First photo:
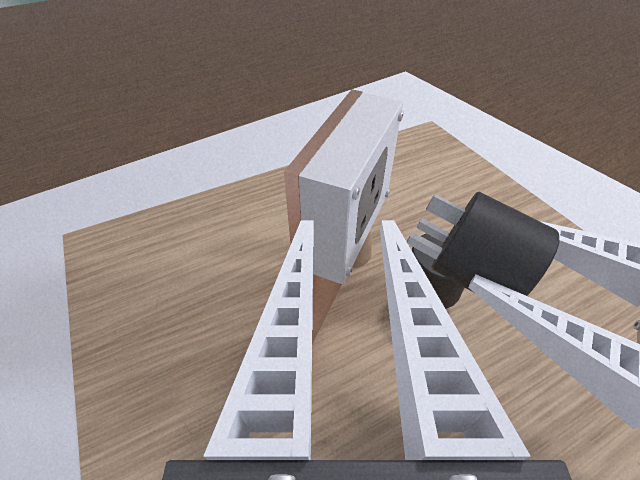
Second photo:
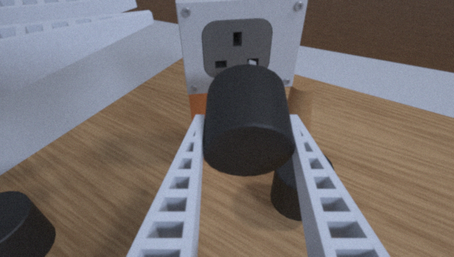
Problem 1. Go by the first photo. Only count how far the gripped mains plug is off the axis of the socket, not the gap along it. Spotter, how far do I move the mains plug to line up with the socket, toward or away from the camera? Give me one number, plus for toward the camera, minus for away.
+2 mm
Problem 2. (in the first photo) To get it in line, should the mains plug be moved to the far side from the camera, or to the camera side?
To the camera side, 2 mm.
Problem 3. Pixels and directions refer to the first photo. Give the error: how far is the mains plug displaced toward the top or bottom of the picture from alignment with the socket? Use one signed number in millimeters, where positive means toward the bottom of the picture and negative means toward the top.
+2 mm
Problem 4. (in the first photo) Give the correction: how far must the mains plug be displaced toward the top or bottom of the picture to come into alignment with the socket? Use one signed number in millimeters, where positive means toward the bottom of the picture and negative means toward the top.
-2 mm
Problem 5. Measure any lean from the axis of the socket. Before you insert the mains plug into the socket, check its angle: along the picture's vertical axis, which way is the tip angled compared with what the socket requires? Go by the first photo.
Up
